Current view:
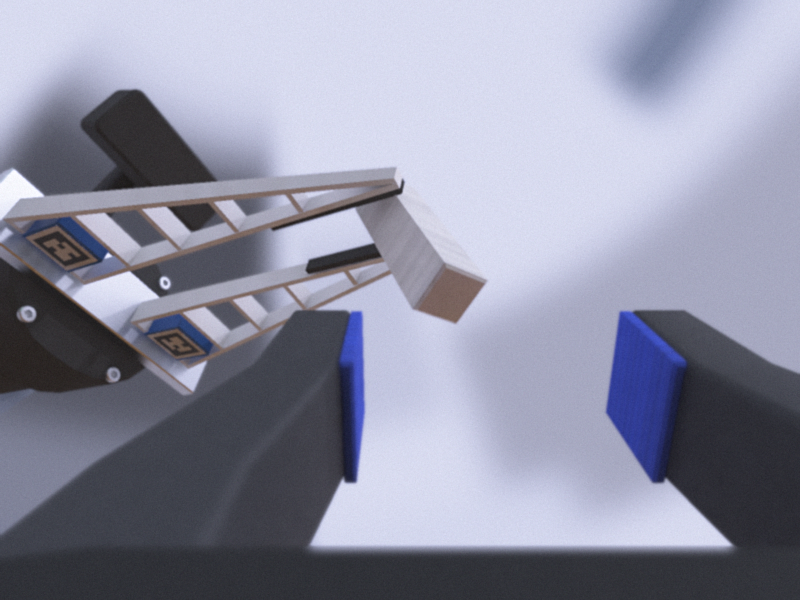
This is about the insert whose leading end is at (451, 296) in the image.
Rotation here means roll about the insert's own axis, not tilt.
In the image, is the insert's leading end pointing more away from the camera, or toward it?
Toward
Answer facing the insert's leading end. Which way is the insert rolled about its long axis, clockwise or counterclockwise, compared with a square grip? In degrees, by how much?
Counterclockwise, 30 deg
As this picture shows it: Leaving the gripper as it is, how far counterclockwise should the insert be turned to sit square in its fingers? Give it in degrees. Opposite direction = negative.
-30
